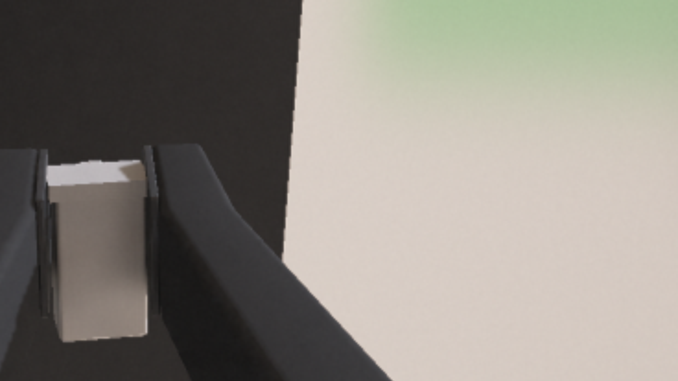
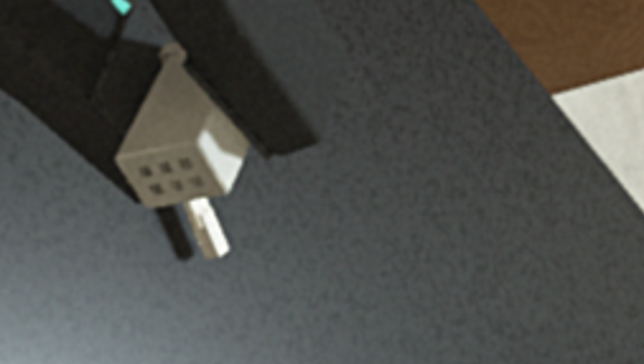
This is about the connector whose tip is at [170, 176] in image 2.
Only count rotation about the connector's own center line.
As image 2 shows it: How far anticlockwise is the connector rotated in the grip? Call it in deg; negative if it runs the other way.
-8
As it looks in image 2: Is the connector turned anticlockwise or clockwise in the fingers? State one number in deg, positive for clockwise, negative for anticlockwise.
8
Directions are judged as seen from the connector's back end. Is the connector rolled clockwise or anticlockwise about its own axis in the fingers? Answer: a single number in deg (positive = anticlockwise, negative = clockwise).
8
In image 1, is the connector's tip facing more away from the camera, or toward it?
Away
